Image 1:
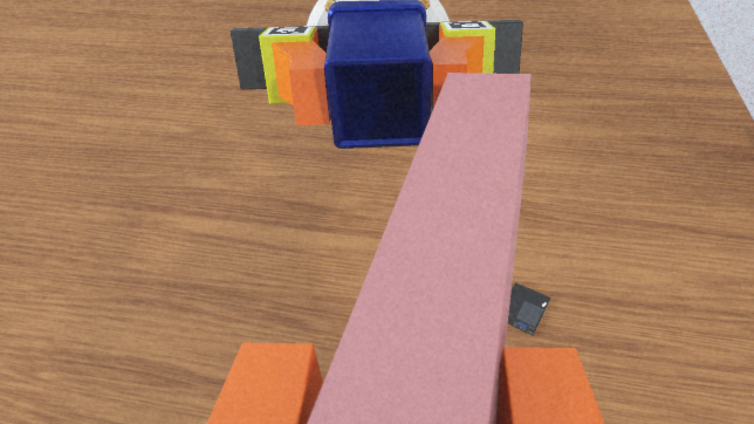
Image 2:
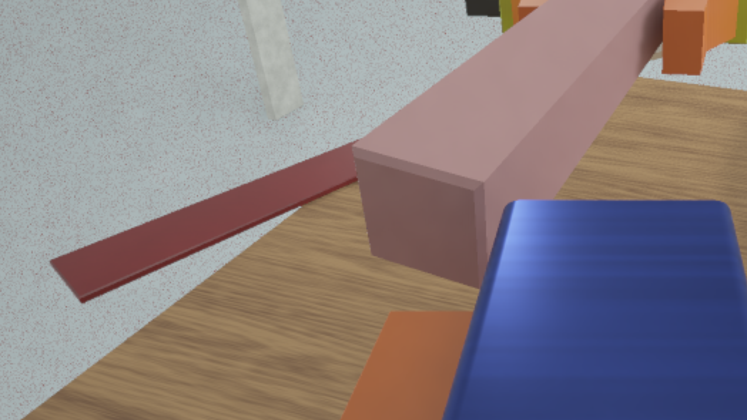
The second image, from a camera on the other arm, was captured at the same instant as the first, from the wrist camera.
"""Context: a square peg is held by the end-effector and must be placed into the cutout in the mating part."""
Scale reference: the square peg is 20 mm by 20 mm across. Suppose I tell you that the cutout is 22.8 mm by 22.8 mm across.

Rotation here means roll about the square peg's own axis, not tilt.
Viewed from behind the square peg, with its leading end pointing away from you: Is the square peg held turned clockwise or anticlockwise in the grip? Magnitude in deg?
anticlockwise, 5°
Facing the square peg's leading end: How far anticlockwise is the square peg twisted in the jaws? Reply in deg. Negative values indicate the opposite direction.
-5
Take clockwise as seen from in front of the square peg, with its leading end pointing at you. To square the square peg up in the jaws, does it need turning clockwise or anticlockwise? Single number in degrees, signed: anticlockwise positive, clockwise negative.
5
